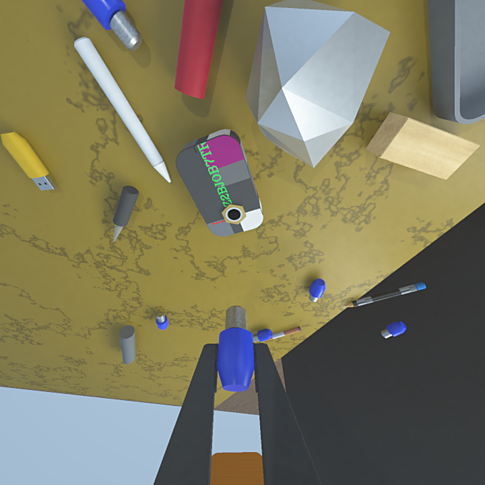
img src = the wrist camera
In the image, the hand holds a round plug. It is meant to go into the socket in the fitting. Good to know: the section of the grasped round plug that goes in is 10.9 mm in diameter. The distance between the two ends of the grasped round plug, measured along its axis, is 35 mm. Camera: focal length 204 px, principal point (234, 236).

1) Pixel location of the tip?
(236, 309)

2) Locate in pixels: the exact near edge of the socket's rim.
(234, 208)

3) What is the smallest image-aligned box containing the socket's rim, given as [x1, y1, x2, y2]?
[227, 208, 240, 220]

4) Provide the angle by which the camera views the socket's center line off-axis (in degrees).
33 deg

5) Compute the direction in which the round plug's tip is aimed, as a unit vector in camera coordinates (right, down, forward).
[0.01, -0.65, 0.76]

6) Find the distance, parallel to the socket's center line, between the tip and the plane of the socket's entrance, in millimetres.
84 mm

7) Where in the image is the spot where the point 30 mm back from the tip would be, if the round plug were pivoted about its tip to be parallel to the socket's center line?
(235, 373)

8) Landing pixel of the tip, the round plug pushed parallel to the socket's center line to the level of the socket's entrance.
(237, 219)

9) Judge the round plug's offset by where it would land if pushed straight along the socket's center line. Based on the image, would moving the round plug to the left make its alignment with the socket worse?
No

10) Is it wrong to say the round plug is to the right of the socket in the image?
No

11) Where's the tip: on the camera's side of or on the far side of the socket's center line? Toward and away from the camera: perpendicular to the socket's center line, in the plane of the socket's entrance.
Far side

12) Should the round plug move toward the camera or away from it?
toward

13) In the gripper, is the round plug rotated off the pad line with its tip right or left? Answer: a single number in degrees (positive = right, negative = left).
+1
